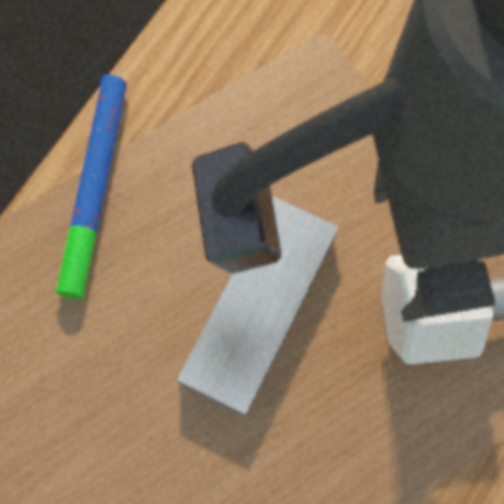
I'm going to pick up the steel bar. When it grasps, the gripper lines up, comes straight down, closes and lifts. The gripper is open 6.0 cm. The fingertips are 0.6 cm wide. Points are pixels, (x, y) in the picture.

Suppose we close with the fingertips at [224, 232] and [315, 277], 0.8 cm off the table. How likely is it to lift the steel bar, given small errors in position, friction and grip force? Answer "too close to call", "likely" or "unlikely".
too close to call
